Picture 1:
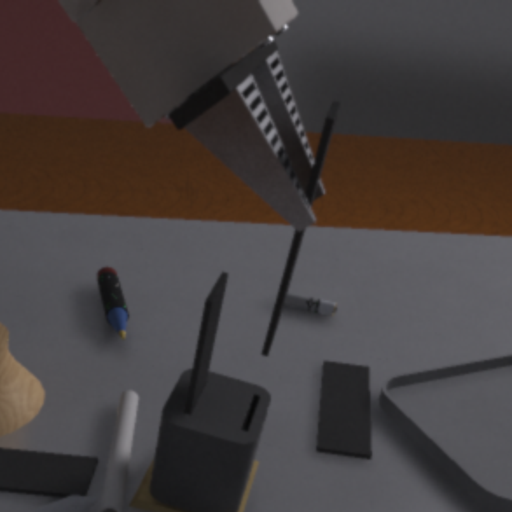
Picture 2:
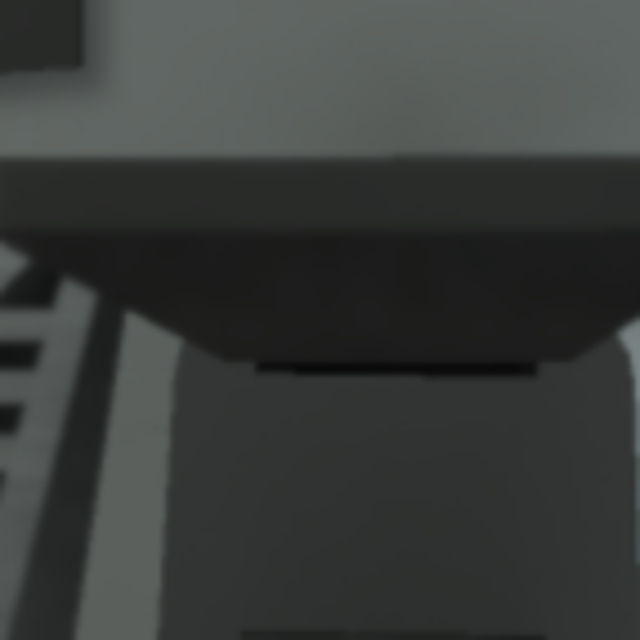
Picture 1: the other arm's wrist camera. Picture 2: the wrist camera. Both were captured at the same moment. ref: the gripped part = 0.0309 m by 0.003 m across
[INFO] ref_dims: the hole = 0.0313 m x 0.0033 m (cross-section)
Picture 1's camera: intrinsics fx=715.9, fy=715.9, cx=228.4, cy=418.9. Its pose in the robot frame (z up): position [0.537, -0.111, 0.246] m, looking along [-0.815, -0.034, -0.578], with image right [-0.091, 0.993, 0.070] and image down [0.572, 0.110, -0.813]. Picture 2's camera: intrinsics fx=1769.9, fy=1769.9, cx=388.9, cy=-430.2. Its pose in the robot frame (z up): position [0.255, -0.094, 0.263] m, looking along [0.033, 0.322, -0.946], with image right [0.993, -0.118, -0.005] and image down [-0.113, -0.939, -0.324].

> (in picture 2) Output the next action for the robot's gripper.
It's lined up and straight, so push it straight in.
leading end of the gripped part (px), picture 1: [269, 339]
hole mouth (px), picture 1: [250, 412]
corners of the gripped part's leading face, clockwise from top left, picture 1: [272, 323], [278, 325], [267, 357], [260, 355]
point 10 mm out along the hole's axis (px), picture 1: [255, 395]
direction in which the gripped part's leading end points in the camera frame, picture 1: [-0.20, 0.79, 0.59]
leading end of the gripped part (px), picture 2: [397, 343]
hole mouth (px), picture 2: [398, 359]
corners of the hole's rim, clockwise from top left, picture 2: [257, 341], [539, 345], [540, 379], [255, 374]
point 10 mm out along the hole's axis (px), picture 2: [398, 356]
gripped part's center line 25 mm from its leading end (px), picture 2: [395, 324]
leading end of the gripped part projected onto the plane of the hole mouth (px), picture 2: [397, 358]
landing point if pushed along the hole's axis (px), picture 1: [251, 412]
